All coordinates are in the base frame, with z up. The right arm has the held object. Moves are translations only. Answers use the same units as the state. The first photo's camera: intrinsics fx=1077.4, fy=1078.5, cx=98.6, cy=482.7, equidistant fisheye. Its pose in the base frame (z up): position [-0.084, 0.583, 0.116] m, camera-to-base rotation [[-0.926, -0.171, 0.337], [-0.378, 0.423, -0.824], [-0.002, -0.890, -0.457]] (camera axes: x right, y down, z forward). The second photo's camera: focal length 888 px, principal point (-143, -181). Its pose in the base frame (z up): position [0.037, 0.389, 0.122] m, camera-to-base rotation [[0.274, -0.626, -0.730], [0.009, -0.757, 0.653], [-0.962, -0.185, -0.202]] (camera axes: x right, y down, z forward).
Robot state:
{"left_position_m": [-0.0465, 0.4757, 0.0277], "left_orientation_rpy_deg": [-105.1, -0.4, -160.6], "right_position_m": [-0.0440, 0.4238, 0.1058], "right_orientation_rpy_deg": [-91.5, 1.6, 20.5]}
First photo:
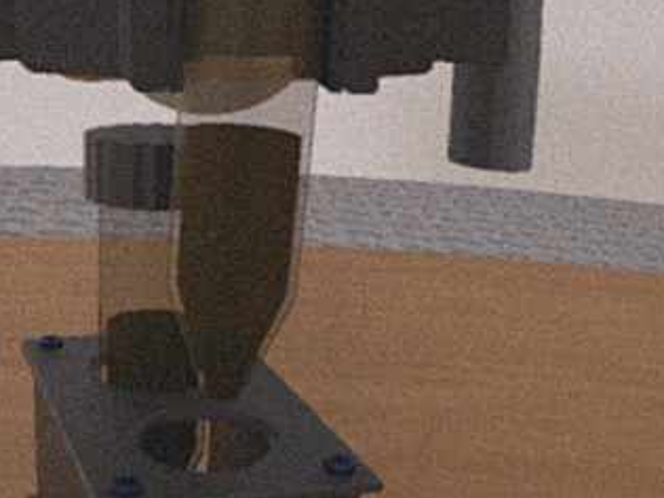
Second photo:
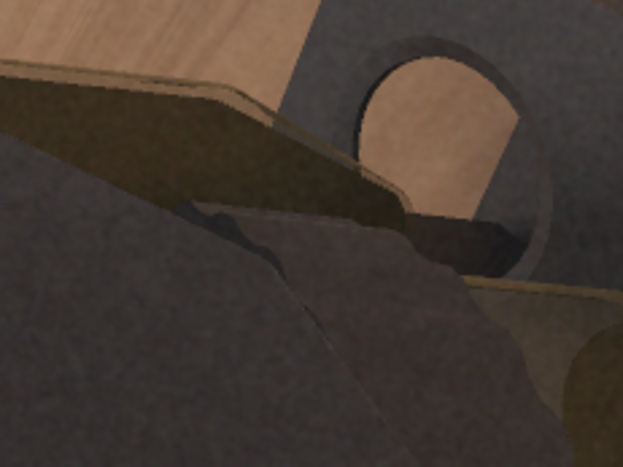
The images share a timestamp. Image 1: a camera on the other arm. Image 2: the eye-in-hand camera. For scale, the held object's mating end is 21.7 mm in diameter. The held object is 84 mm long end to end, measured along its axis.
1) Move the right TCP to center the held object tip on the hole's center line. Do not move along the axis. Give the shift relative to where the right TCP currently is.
[0.0014, 0.0048, 0.0000]
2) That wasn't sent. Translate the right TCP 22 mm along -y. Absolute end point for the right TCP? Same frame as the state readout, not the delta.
[-0.0440, 0.4018, 0.1058]
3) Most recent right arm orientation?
[-91.5, 1.6, 20.5]
